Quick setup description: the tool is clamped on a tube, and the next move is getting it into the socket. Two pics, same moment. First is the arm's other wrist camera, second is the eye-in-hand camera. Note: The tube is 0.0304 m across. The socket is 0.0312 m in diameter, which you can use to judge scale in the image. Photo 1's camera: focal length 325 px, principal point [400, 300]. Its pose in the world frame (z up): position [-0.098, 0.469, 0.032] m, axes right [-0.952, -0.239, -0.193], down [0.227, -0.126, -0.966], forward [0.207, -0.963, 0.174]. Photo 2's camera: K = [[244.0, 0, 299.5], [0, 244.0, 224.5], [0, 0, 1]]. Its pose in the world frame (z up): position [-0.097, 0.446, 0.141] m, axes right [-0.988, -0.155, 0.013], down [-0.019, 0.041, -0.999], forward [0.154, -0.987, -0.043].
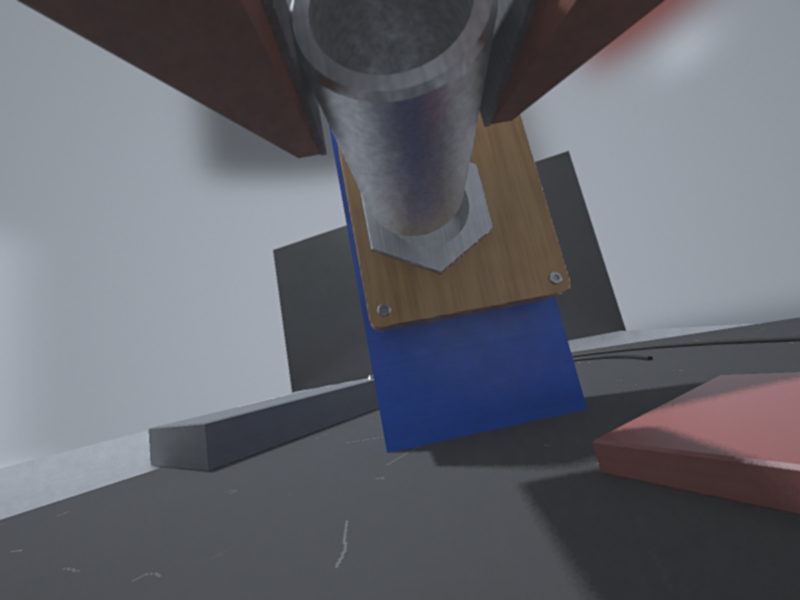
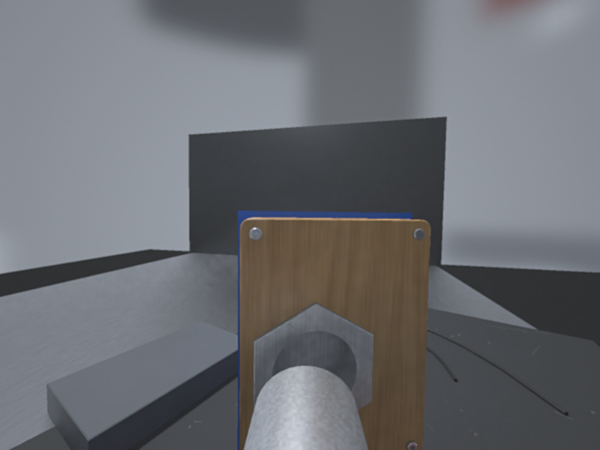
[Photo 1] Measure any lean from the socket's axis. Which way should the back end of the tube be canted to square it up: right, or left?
It should be canted right.
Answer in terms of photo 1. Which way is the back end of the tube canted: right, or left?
It's canted left.
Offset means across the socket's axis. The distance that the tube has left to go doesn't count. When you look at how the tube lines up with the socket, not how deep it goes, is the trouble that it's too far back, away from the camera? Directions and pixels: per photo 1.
No
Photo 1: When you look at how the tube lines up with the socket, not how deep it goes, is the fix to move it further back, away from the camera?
Yes
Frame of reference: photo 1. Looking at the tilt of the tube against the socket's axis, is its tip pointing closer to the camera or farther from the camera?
Farther
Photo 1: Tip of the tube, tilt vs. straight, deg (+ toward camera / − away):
-4°
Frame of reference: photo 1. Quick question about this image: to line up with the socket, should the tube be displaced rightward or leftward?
It should be displaced rightward.
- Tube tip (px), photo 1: [414, 188]
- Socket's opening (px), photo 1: [426, 204]
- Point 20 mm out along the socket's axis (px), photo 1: [434, 173]
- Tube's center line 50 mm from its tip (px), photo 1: [393, 30]
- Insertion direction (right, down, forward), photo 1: [-0.04, 0.19, 0.98]
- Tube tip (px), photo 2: [305, 416]
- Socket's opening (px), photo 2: [315, 373]
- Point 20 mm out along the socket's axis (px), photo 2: [329, 419]
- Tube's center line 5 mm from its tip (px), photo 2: [305, 431]
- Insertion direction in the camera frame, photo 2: [-0.13, -0.04, 0.99]
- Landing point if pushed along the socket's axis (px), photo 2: [298, 379]
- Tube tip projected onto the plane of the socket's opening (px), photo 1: [410, 212]
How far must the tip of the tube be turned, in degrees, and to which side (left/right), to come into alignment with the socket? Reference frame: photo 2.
8 degrees, left
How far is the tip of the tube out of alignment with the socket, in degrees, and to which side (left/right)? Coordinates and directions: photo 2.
8 degrees, right
